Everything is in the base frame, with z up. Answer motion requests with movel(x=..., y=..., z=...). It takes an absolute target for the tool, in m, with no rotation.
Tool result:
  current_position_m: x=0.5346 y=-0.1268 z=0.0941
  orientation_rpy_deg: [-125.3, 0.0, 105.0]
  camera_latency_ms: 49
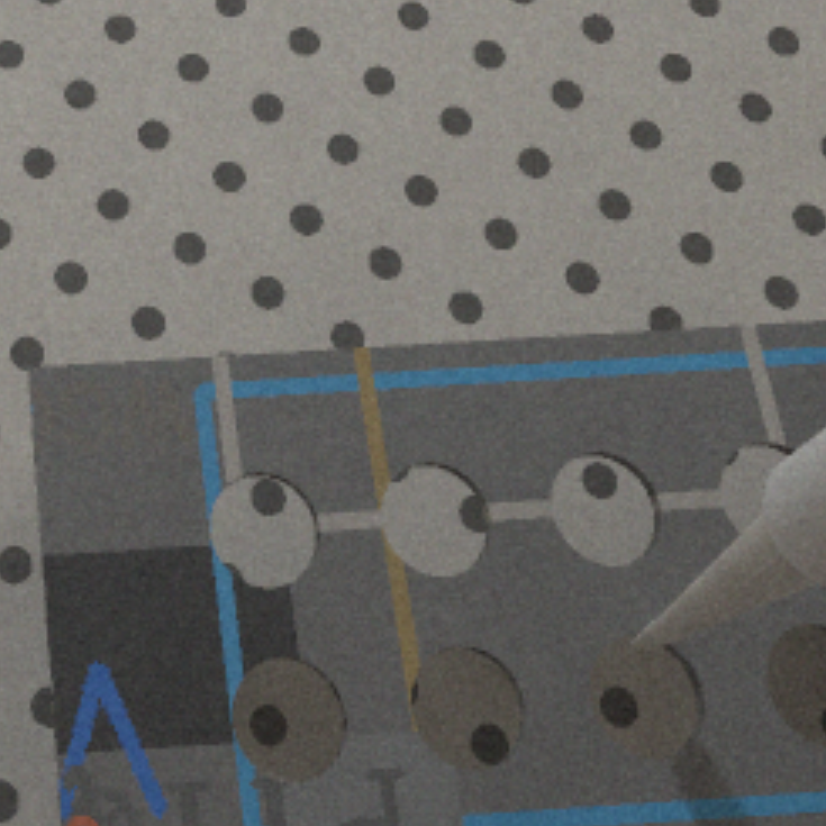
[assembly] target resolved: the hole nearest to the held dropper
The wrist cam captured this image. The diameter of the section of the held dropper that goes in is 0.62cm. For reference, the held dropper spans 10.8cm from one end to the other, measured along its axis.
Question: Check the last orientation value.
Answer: [-125.3, 0.0, 105.0]
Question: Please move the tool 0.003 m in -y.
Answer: movel(x=0.5346, y=-0.1298, z=0.0941)
